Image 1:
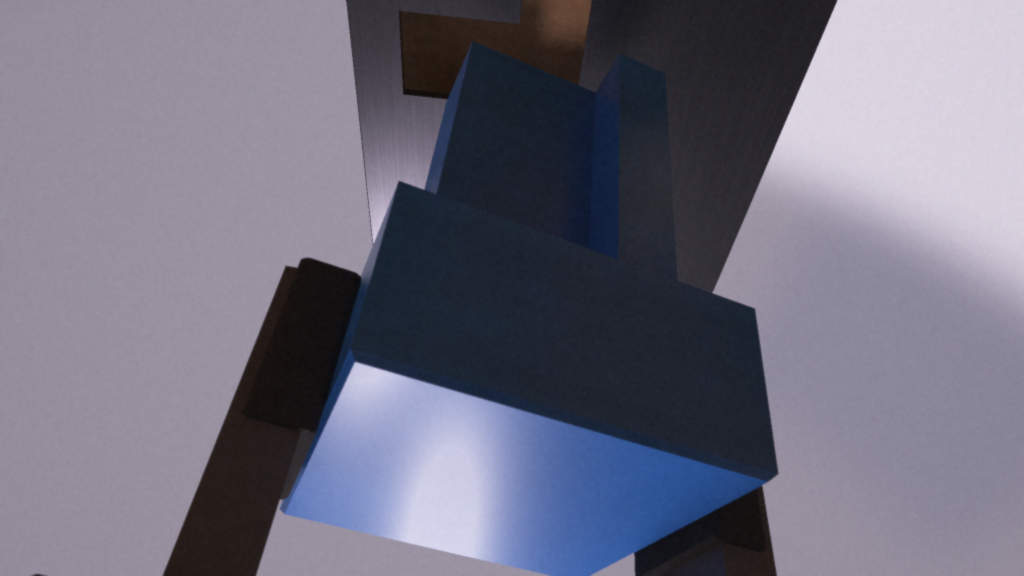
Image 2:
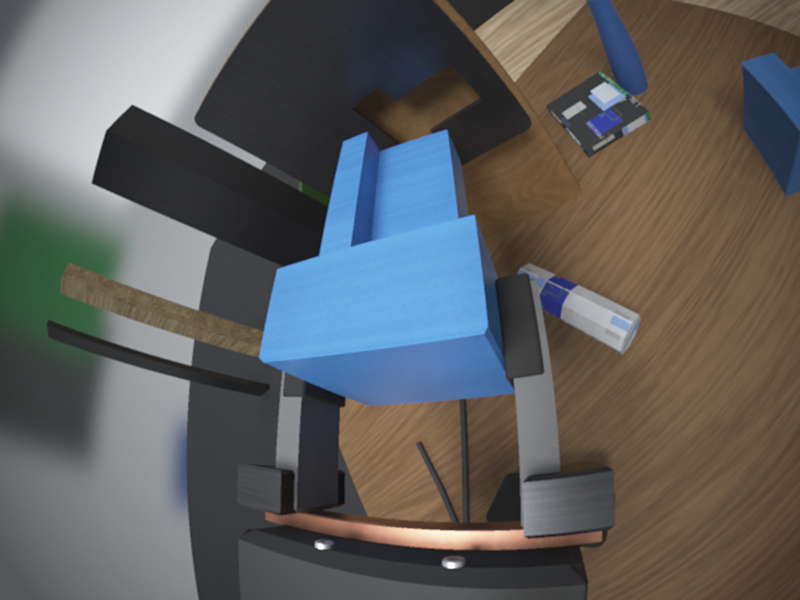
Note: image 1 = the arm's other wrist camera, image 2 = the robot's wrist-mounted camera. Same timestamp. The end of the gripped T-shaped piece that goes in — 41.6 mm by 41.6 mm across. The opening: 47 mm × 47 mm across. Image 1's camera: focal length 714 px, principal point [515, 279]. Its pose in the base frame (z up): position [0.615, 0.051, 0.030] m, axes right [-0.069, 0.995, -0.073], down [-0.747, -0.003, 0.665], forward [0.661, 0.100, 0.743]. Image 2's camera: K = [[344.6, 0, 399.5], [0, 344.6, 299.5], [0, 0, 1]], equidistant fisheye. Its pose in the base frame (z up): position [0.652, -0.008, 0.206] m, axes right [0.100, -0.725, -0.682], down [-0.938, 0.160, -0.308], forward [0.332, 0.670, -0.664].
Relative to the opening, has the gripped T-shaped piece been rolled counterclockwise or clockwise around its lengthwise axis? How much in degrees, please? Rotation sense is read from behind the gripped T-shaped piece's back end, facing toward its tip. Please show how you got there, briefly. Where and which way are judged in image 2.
Across its tip, its midline runs from [366, 174] to [454, 146]
Matched to the opening, that would run from [375, 183] to [446, 135]
So it's rolled about 19° clockwise
Answer: 19° clockwise
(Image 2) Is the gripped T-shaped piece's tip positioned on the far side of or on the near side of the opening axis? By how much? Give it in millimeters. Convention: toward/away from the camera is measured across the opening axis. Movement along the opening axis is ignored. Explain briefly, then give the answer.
Image 2: tip at [408, 160], opening at [425, 110]
Image 1: tip at [541, 107], opening at [490, 64]
Let g be the gap along the axis, d the offset away from image 2's camera, and s the offset to the right in image 2
s ≈ -8.8 mm
In image 2 it looks 21.5 mm out along the axis: 0.55 g + 0.83 d + 0.04 s = 21.5
In image 1 it looks 7.0 mm out along the axis: 0.53 g - 0.73 d - 0.44 s = 7.0
Solving: g = 22.0 mm, d = 11.7 mm
Answer: 11.7 mm to the far side
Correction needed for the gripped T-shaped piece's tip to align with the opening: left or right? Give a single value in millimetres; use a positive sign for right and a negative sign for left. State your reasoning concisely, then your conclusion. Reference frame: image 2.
Tip at [408, 160], opening at [425, 110]
Gap along the axis ≈ 22.2 mm
Pushed straight in, it lands at [407, 130]
Its miss has a component of 18.9 px left
Scale that way ≈ 2.15 px/mm
Offset = 18.9 / 2.15 = 8.8 mm
Answer: 8.8
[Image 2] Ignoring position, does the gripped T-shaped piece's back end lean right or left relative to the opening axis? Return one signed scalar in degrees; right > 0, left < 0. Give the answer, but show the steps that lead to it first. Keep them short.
Tip at [408, 160]
50 mm back along its center line: [407, 251]
If it were straight, that would be at [411, 255]
The difference has a component of 3.5 px left
At about 2.88 px/mm, that's 3.5 / 2.88 = 1.2 mm
Its back end leans asin(1.2 / 50) = 1° that way, so its tip points right
Answer: -1
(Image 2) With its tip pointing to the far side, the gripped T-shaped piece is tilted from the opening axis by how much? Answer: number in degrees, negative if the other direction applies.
3
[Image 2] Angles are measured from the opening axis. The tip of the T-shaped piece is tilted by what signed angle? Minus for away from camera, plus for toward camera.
-3°
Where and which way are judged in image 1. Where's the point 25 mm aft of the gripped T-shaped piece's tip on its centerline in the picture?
[532, 180]
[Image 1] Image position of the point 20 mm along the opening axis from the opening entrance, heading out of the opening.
[482, 108]
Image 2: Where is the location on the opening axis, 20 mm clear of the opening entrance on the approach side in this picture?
[427, 135]
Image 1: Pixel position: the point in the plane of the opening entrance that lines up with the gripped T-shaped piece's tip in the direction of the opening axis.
[545, 57]
